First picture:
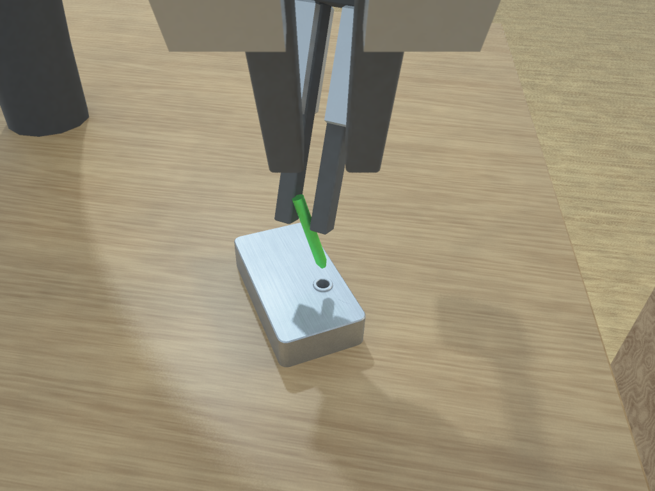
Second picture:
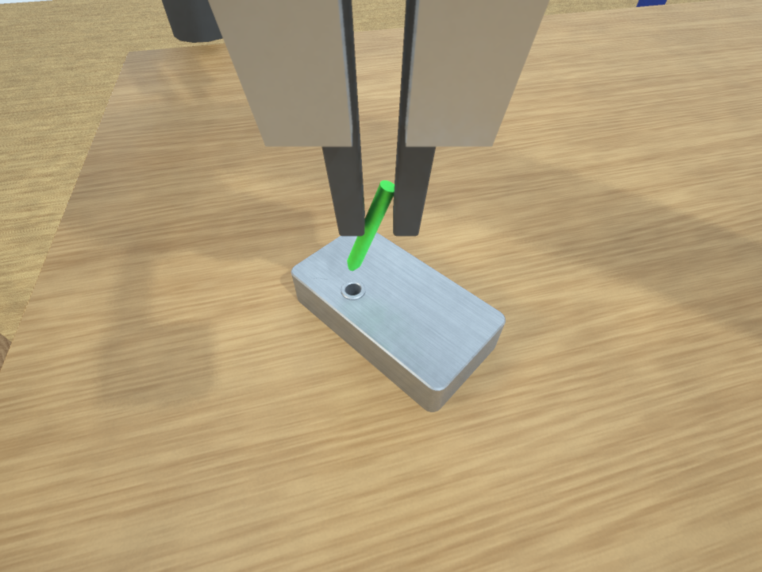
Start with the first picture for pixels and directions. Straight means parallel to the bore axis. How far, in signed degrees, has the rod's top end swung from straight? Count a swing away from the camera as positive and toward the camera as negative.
+8°

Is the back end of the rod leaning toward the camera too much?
No

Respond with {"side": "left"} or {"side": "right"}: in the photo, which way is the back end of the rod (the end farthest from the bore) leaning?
{"side": "left"}

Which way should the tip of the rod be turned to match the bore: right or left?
Left

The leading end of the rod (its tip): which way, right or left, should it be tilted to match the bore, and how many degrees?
Left, 18°
